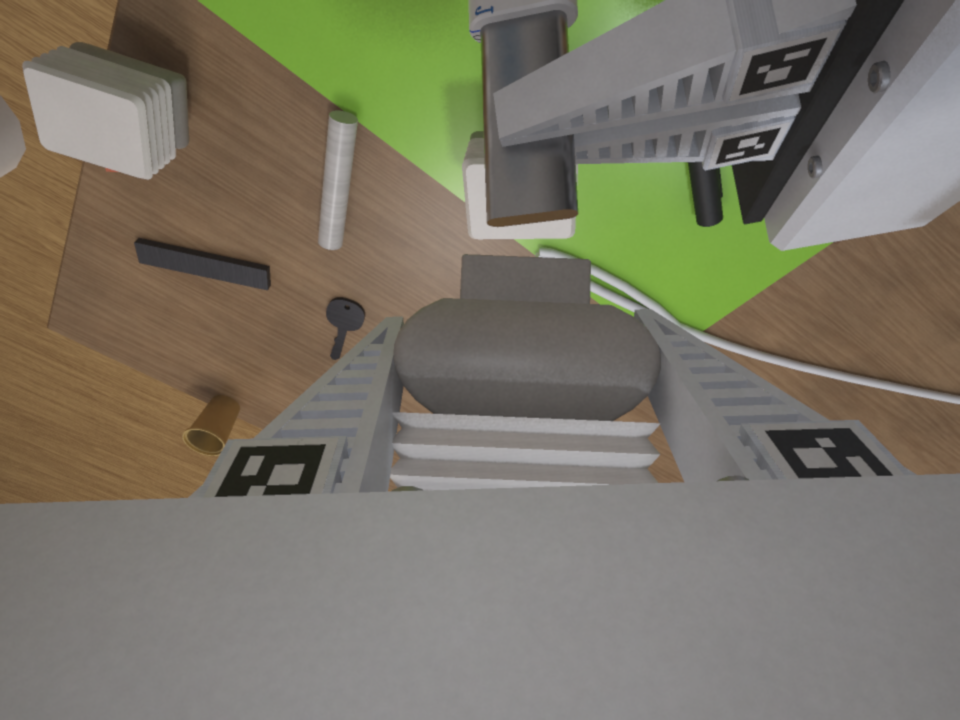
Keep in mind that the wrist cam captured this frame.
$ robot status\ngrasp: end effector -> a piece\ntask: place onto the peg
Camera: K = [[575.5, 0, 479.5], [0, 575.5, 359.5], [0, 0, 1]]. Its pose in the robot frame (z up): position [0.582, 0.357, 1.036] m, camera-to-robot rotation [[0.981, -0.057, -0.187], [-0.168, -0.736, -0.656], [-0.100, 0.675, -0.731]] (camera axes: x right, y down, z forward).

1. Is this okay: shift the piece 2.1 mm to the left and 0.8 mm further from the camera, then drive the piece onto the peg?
No. That move goes the wrong way. Swing the piece's tail end 4 degrees to the right, pivoting on its leading end. Roll it 14 degrees anticlockwise, as seen from its tail end. Move the piece 2.1 mm to the right and 0.8 mm further from the camera. Then slide it straight on.
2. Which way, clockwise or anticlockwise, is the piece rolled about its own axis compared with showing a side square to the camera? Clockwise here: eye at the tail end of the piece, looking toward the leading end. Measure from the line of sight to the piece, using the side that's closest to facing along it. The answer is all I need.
clockwise
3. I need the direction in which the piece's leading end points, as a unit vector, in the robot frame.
[0.07, 0.64, -0.76]
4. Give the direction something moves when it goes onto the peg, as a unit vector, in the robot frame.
[0.00, 0.64, -0.77]
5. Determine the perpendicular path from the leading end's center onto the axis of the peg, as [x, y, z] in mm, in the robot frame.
[2.0, -0.8, -0.6]
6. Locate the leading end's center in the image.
(524,264)
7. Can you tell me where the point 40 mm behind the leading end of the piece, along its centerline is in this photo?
(518,449)
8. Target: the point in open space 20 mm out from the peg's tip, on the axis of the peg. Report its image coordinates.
(535,306)
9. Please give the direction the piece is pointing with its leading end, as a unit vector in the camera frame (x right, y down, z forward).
[0.04, -0.99, 0.12]
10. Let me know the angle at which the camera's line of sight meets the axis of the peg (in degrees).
68 degrees
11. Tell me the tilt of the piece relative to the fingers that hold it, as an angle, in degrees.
52 degrees
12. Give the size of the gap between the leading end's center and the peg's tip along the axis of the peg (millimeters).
10.7 mm
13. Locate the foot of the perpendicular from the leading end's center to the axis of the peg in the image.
(534,265)
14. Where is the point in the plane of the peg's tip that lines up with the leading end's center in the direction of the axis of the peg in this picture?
(522,217)
